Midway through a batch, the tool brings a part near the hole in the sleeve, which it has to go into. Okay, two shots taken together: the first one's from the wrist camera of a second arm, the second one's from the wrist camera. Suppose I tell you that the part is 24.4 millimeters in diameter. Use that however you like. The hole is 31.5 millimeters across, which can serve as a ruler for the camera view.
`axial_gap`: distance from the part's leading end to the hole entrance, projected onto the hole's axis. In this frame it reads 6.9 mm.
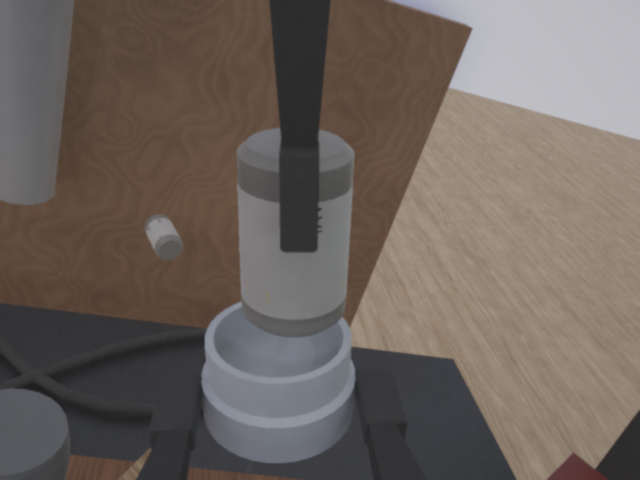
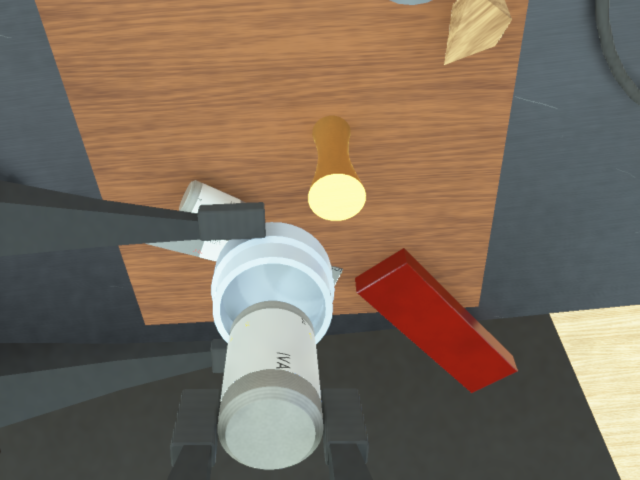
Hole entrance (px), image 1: (278, 334)
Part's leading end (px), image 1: (293, 311)
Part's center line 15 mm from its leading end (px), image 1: (294, 256)
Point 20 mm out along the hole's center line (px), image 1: (278, 263)
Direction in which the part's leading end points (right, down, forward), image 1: [-0.03, 0.88, 0.46]
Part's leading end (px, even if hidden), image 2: (272, 333)
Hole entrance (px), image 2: (273, 310)
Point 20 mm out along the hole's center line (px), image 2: (272, 349)
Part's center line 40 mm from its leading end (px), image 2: (270, 429)
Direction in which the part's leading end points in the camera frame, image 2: [-0.06, -0.41, 0.91]
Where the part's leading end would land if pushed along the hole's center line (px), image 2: (272, 321)
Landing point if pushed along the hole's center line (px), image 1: (293, 335)
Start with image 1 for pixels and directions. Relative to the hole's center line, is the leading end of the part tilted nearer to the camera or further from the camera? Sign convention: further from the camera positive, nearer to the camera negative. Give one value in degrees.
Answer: 0
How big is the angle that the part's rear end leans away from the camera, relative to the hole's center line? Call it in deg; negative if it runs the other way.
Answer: 0
